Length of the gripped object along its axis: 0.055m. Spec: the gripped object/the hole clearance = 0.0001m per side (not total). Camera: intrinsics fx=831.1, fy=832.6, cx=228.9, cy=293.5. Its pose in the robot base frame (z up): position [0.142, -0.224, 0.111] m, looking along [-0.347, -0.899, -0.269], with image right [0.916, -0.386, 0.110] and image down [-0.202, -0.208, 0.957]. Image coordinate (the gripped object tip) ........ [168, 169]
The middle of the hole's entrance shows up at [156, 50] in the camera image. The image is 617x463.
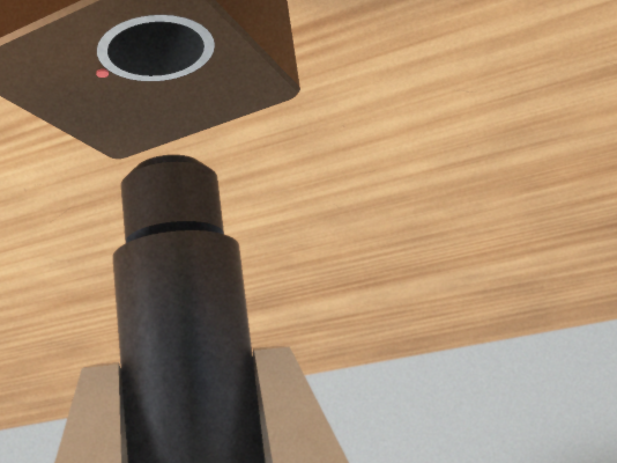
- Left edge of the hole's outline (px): [107, 53]
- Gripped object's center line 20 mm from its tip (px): [180, 290]
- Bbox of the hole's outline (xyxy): [107, 21, 203, 75]
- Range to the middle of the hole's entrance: 13.9 cm
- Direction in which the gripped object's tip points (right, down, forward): [-0.11, -0.96, 0.27]
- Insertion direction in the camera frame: [-0.11, -0.96, 0.27]
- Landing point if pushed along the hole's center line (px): [157, 63]

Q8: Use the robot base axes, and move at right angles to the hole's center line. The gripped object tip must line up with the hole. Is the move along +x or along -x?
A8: +x

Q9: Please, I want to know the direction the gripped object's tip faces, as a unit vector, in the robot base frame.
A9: [0.00, 0.00, -1.00]

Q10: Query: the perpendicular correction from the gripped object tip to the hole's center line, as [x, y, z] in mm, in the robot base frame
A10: [1.6, 3.5, 0.0]

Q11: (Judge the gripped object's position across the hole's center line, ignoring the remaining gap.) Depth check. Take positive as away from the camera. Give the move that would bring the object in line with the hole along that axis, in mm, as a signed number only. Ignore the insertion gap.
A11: -3.9
